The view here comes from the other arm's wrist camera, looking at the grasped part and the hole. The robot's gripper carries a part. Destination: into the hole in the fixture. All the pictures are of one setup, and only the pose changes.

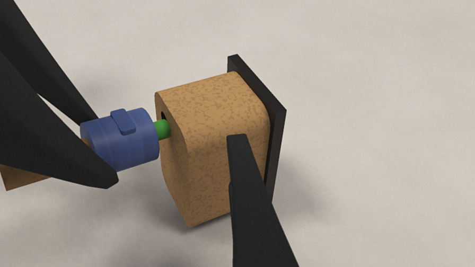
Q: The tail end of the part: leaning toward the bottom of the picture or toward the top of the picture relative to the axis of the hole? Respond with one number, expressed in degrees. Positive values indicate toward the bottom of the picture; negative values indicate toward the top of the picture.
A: -1
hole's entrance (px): (164, 120)

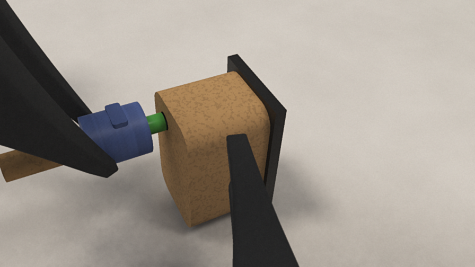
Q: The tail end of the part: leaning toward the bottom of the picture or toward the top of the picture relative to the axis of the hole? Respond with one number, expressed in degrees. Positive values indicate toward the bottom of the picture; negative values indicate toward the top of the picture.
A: 0
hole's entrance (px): (164, 120)

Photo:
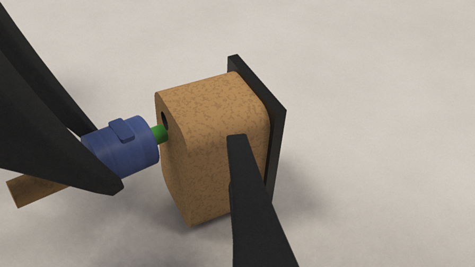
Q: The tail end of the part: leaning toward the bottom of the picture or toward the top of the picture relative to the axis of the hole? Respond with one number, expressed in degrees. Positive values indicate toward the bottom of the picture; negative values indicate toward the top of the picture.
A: 5
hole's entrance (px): (164, 120)

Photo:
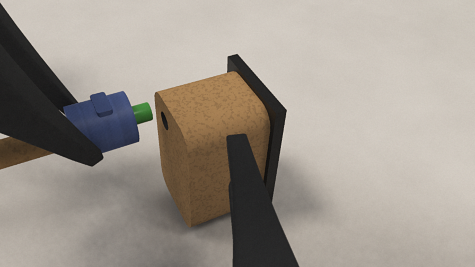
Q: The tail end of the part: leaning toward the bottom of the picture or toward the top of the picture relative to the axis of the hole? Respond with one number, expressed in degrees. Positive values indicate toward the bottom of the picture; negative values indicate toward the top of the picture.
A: 0
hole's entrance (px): (164, 120)

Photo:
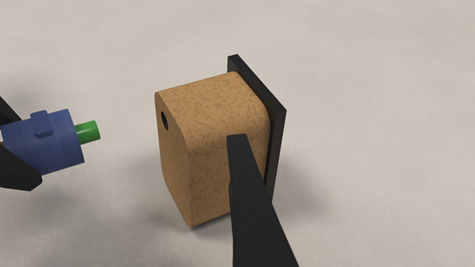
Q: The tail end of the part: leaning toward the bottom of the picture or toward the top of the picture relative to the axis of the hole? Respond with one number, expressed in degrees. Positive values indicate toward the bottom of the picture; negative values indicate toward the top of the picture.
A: 0
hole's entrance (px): (164, 120)

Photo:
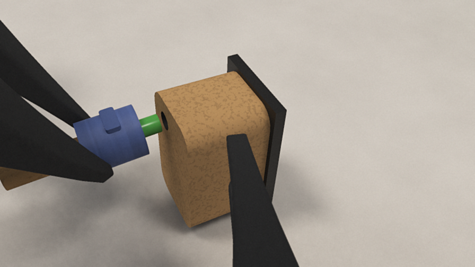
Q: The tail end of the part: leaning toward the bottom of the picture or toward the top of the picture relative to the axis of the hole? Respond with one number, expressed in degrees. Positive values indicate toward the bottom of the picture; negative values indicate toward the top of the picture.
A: 3
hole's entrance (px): (164, 120)

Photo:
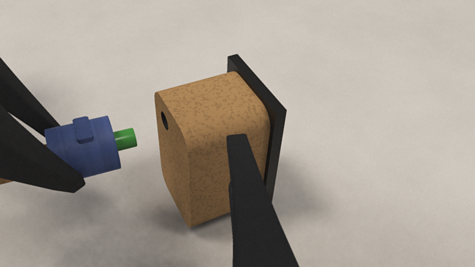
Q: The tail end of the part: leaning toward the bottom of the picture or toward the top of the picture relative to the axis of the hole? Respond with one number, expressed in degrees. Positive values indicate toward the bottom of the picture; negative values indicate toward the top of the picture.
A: -3
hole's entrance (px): (164, 120)
